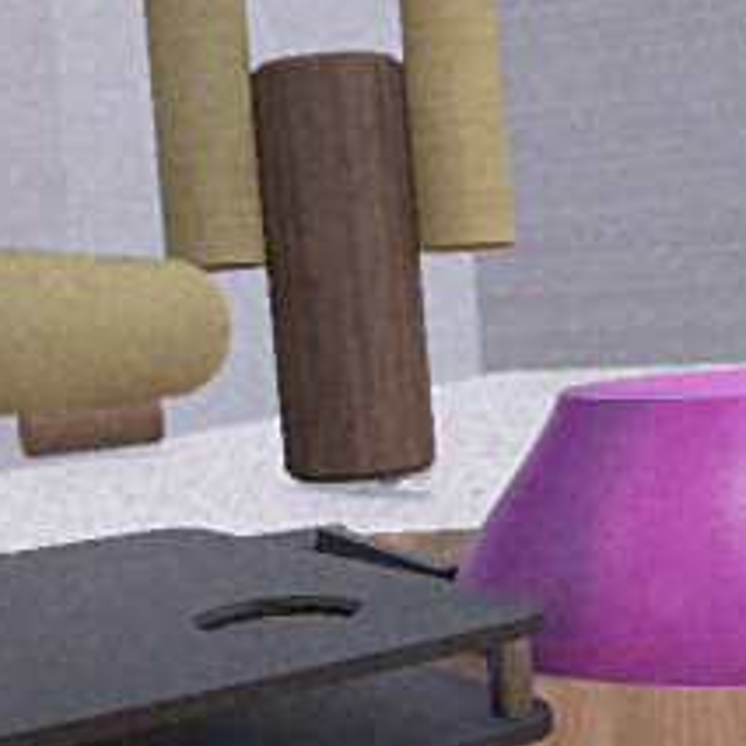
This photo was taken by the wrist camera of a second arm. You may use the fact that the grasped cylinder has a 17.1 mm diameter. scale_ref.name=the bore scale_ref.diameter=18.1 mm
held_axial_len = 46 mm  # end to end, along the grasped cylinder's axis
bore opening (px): (278, 613)
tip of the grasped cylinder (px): (361, 473)
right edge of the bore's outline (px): (355, 606)
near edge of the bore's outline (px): (276, 630)
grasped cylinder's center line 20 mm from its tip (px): (346, 295)
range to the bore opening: 18.9 cm
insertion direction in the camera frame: [0.07, 1.00, 0.06]
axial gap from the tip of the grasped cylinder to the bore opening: 16.1 mm
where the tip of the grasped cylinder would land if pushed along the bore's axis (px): (372, 615)
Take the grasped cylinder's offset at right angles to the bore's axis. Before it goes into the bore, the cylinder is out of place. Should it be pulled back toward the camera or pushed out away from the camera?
Pushed out
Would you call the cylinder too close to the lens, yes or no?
Yes
